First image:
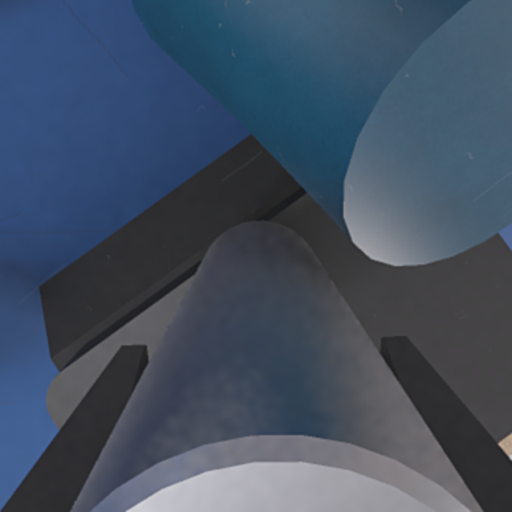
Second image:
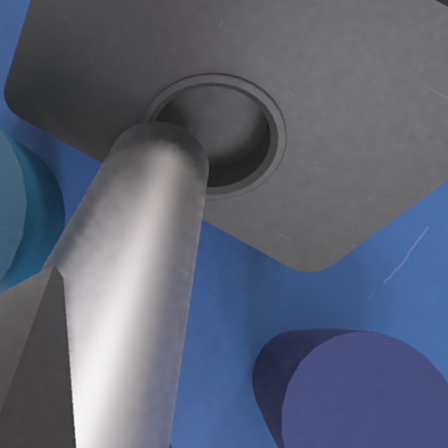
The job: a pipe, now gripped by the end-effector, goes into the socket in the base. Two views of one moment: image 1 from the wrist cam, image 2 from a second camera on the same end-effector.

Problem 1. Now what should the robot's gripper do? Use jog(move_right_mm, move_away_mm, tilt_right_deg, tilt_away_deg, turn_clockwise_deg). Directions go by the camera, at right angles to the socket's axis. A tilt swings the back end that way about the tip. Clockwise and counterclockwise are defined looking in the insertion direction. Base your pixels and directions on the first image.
jog(1.3, 19.3, 0, 1, 0)
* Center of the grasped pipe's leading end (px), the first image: [260, 282]
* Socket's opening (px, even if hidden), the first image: [267, 349]
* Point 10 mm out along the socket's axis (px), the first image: [268, 363]
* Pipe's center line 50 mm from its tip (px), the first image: [262, 338]
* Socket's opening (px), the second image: [207, 143]
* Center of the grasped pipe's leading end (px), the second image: [157, 165]
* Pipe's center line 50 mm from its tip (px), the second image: [123, 263]
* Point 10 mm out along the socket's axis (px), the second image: [205, 157]
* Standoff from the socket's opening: 0.5 mm
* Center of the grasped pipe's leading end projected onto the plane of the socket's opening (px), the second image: [157, 165]
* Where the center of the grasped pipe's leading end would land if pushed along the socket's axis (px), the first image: [260, 281]

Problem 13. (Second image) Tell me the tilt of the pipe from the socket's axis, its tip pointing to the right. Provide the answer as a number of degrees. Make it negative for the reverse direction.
+1
